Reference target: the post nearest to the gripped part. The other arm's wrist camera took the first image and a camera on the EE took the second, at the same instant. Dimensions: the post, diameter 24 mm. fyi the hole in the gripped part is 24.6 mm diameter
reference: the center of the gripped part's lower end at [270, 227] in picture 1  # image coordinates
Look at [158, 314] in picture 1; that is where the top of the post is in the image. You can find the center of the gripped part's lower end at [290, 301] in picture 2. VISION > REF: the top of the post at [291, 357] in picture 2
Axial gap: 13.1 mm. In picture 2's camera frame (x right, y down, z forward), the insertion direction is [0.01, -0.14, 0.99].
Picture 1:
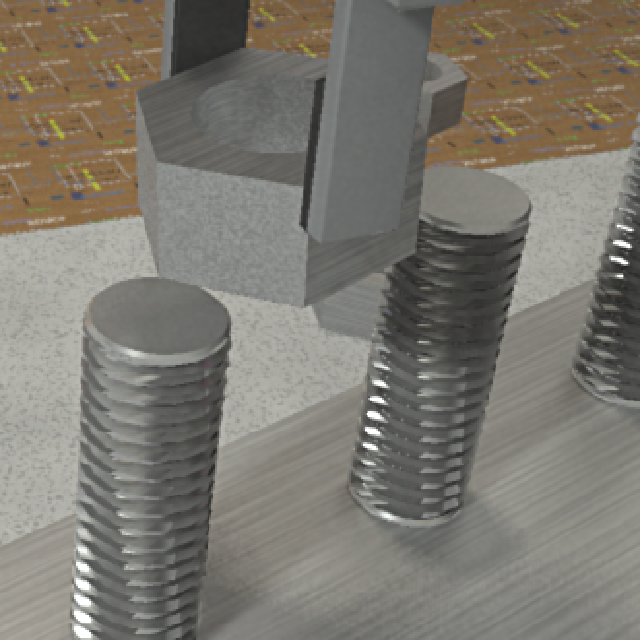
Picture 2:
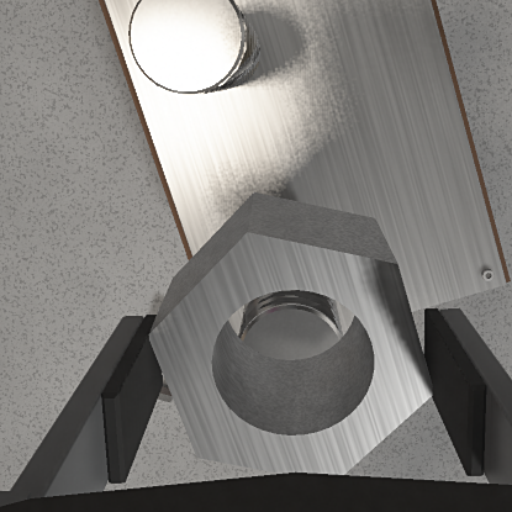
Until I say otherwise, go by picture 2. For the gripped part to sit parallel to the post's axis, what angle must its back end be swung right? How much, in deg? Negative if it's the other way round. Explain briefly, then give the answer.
Leading end at [290, 301]
20 mm back along its center line: [293, 363]
If it were straight, that would be at [292, 353]
The difference has a component of 0.8 px right
At about 6.62 px/mm, that's 0.8 / 6.62 = 0.1 mm
Its back end leans asin(0.1 / 20) = 0° that way
Final answer: 0

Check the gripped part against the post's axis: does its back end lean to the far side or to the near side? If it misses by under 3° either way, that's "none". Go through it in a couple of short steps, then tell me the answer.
If it were straight, the gripped part would be seen about 22° from end-on
It's seen about 27° from end-on
Its back end leans 27 - 22 = 5° to the far side, so its leading end points to the near side
Final answer: Far side

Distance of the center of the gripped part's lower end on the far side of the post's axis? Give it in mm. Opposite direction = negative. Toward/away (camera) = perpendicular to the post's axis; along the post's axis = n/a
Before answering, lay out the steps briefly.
Picture 2: leading end at [290, 301], post at [291, 357]
Picture 1: leading end at [270, 227], post at [158, 314]
Let g be the gap along the axis, d the offset away from picture 2's camera, and s the offset to the right in picture 2
s ≈ 0.2 mm
In picture 2 it looks -9.9 mm out along the axis: 0.46 g + 0.89 d = -9.9
In picture 1 it looks 15.0 mm out along the axis: 0.83 g - 0.24 d - 0.51 s = 15.0
Solving: g = 13.0 mm, d = -17.9 mm
Final answer: -17.9
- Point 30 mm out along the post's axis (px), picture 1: [171, 146]
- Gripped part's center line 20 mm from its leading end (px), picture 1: [274, 114]
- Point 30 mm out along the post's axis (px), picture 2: [293, 449]
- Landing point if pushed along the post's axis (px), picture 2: [290, 276]
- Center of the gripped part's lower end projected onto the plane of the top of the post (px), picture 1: [261, 296]
